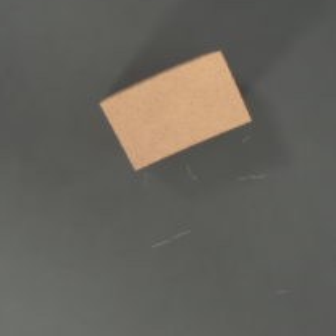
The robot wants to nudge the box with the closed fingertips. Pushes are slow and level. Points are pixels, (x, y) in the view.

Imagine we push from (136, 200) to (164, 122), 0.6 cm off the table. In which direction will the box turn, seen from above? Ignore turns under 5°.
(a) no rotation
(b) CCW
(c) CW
c
